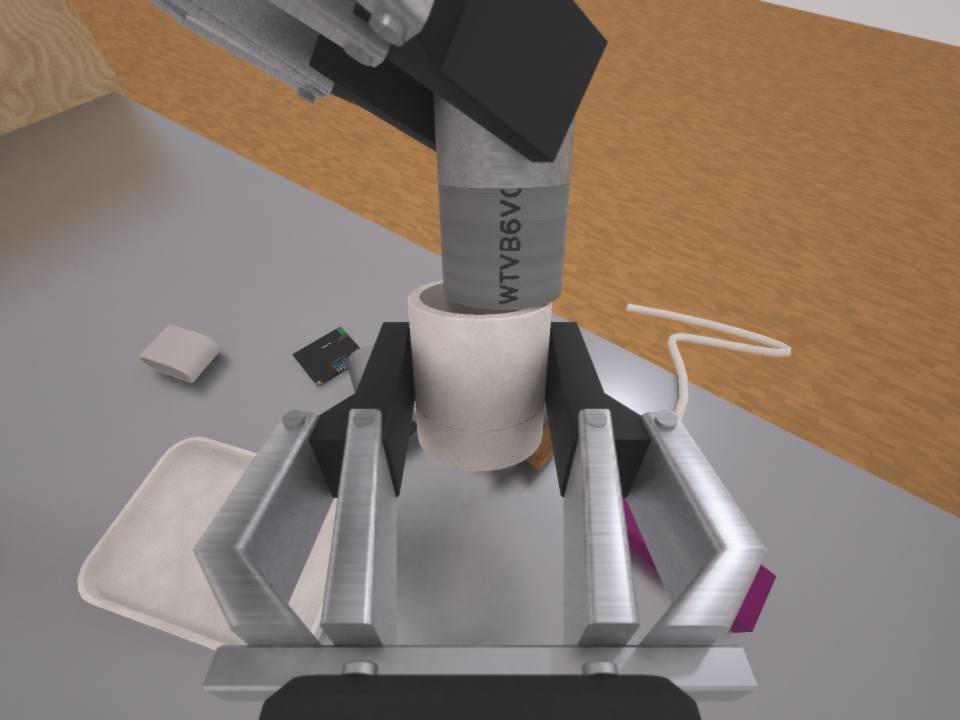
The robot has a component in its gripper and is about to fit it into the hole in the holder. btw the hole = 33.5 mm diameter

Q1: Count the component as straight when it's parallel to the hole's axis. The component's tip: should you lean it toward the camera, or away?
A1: toward
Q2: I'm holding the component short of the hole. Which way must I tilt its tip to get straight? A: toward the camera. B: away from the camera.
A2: A
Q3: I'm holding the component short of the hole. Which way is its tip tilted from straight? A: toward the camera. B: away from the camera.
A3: B
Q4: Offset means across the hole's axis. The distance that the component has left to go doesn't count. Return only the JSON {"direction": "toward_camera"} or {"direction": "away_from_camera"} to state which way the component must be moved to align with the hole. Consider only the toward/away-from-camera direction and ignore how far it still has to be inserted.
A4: {"direction": "toward_camera"}
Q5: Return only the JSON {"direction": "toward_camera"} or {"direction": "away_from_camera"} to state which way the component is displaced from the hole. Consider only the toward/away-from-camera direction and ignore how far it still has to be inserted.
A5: {"direction": "away_from_camera"}
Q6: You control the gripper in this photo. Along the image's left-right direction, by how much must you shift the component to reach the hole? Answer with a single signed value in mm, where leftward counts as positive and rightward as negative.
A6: +6.2 mm
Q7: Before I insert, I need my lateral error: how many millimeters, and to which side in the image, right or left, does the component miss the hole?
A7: 6.2 mm, right
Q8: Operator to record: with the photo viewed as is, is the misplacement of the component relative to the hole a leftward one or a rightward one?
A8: Rightward
